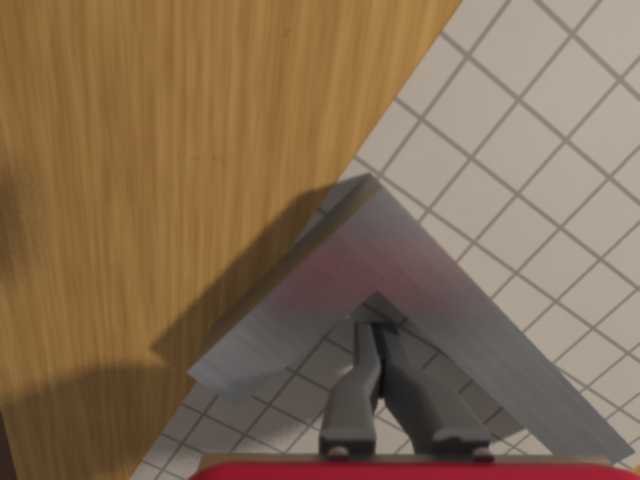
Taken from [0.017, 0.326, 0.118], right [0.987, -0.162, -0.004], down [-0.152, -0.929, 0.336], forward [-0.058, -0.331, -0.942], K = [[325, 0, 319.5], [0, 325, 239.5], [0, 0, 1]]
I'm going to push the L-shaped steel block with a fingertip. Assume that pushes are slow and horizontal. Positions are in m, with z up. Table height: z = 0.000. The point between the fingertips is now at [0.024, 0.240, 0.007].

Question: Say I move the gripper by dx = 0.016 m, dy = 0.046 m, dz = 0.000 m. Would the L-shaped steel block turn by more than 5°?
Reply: Yes

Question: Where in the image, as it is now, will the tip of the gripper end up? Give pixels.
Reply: [403, 229]
